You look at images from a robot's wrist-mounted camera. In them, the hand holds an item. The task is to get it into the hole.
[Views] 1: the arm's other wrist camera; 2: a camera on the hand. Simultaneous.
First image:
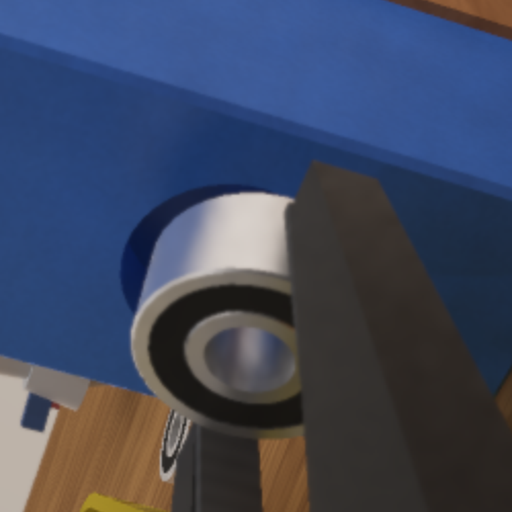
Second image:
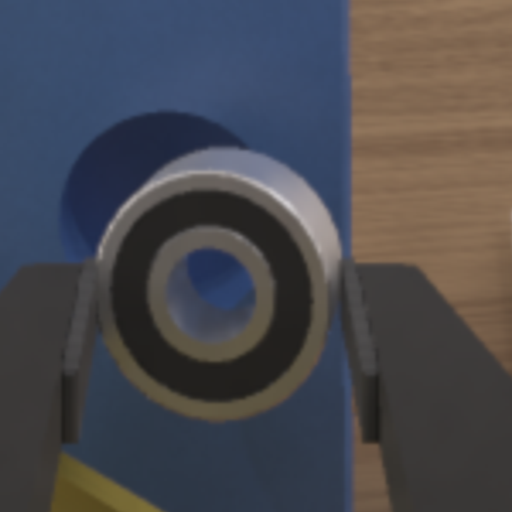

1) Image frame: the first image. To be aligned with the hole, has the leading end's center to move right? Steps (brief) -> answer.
Leading end at [263, 282], hole at [227, 274]
Gap along the axis ≈ 8.8 mm
Pushed straight in, it lands at [259, 231]
Its miss has a component of 34.8 px right
Scale that way ≈ 9.67 px/mm
Offset = 34.8 / 9.67 = 3.6 mm
Answer: No

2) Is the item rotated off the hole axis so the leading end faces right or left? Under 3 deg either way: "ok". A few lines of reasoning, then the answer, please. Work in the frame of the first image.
Leading end at [263, 282]
10 mm back along its center line: [249, 356]
If it were straight, that would be at [268, 347]
The difference has a component of 18.9 px left
At about 10.97 px/mm, that's 18.9 / 10.97 = 1.7 mm
Its tail end leans asin(1.7 / 10) = 10° that way, so its leading end points right
Answer: Right

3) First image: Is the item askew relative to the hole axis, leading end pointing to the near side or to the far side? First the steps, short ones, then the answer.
Leading end at [263, 282]
10 mm back along its center line: [249, 356]
If it were straight, that would be at [268, 347]
The difference has a component of 9.8 px to the far side
At about 8.59 px/mm, that's 9.8 / 8.59 = 1.1 mm
Its tail end leans asin(1.1 / 10) = 6° that way, so its leading end points to the near side
Answer: Near side

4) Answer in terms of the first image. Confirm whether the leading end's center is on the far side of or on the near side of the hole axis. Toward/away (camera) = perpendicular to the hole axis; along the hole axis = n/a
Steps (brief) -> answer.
The first image: leading end at [263, 282], hole at [227, 274]
The second image: leading end at [229, 265], hole at [167, 219]
Let g be the gap along the axis, d the offset away from the first image's camera, and s the offset to the right in the first image
s ≈ 3.6 mm
In the first image it looks 0.8 mm out along the axis: 0.59 g + 0.81 d - 0.02 s = 0.8
In the second image it looks 6.4 mm across the axis (right is positive): -0.89 d + 0.46 s = 6.4
Solving: g = 8.8 mm, d = -5.3 mm
Answer: Near side
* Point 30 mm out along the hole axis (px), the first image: [235, 480]
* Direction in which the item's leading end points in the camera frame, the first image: [0.18, -0.61, 0.78]
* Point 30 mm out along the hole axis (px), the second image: [157, 347]
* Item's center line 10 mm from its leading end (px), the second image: [211, 293]
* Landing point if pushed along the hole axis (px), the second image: [228, 231]

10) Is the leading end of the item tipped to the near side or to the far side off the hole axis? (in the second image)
Far side

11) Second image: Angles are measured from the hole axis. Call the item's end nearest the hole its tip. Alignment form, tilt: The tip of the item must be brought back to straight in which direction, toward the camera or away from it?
The tip must be brought back 6° toward the camera.

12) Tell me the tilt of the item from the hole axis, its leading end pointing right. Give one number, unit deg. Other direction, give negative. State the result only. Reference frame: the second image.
10

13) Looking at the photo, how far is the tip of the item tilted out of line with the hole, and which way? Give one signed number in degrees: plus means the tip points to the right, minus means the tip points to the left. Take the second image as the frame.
10°

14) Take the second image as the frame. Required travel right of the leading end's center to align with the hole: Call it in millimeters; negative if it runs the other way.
-6.3

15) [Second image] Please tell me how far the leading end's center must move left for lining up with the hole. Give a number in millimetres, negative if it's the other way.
6.3
